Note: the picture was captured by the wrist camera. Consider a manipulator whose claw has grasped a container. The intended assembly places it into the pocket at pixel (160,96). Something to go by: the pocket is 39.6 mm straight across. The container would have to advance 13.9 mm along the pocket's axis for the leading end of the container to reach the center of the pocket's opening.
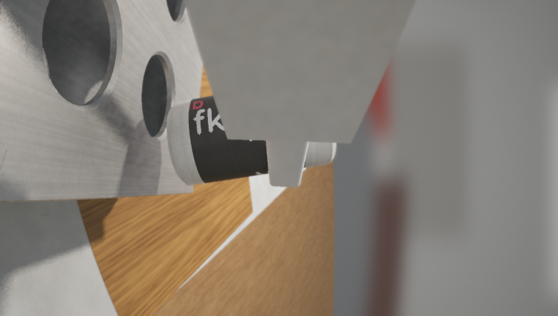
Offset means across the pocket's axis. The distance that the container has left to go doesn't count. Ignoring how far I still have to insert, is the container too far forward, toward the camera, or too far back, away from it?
It's too far forward.

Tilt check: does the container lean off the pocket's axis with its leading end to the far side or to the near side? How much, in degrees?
near side, 3.8°

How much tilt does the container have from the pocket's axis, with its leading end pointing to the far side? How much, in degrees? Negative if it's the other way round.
-3.8

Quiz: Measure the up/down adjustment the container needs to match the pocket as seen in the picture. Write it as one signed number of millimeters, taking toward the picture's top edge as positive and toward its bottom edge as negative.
+21.7 mm

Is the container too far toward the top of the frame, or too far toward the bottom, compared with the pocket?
Too far toward the bottom

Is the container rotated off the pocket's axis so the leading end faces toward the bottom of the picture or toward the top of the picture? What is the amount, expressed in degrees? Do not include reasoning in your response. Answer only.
down, 10.6°

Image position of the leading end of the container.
x=178, y=144

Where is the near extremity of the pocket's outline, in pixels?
x=143, y=92

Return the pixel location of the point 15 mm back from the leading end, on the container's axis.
x=212, y=139

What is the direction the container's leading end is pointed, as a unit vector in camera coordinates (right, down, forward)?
[-0.99, 0.15, -0.04]

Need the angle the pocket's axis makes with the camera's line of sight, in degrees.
67.8°

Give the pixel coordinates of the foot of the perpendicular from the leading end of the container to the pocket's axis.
x=188, y=95

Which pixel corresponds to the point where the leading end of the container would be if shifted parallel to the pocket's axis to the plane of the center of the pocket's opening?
x=149, y=143

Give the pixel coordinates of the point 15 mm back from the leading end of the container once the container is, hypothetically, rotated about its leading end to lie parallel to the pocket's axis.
x=212, y=145
